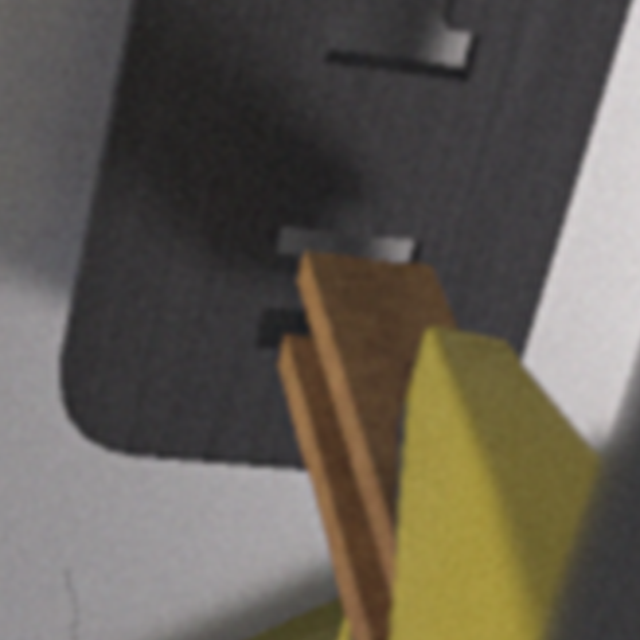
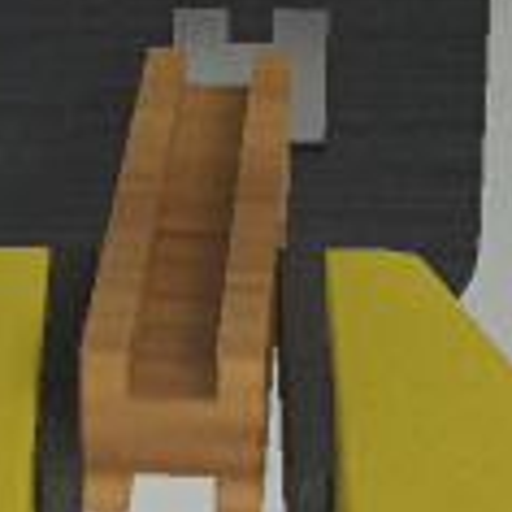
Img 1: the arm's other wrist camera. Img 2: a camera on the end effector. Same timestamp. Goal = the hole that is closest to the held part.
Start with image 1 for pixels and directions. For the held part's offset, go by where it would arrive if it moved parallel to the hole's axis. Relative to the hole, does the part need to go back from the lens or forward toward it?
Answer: Back from the lens, 1.6 mm.
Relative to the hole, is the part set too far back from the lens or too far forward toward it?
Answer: Too far forward toward the lens, 1.6 mm.
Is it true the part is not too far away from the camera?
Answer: Yes
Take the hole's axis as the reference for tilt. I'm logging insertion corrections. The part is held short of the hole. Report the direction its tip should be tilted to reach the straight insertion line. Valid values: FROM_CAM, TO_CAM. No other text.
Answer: TO_CAM
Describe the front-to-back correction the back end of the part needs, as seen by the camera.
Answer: Leaning away from the camera
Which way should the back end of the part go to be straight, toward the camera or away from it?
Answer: Away from the camera, by 3°.
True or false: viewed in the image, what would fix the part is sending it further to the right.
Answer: False
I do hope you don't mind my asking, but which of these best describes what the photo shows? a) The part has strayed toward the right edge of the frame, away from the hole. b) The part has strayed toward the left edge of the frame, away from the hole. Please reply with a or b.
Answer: a
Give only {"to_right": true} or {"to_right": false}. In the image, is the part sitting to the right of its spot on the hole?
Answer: {"to_right": true}
